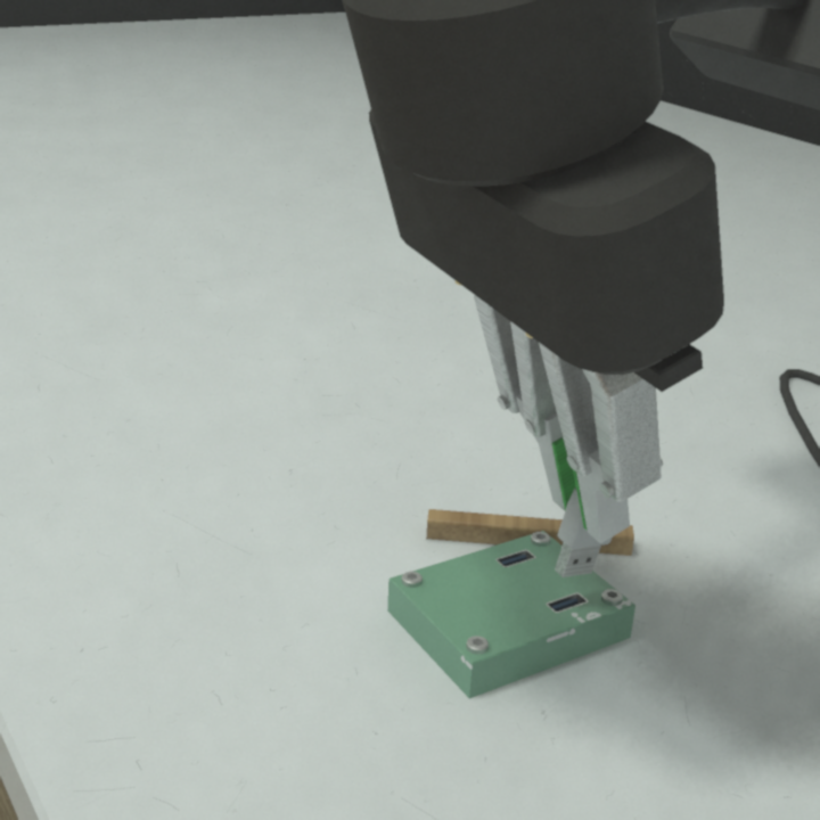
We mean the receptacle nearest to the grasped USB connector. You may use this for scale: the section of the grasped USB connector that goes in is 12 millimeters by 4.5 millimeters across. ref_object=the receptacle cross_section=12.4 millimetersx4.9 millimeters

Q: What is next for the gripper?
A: Tilt the grasped USB connector's rear end 10 degrees left and 4 degrees closer to the camera, pivoting on its tip. Move the grasped USB connector 1 mm left and 1 mm closer to the camera. Then slide it straight in.
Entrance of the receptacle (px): (567, 602)
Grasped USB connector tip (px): (573, 571)
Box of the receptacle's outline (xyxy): [546, 593, 587, 612]
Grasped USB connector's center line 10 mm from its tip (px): (581, 545)
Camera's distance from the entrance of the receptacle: 37.8 cm
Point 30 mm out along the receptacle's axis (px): (577, 523)
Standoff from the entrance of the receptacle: 12 mm
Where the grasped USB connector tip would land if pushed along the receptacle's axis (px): (569, 602)
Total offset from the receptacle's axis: 1 mm
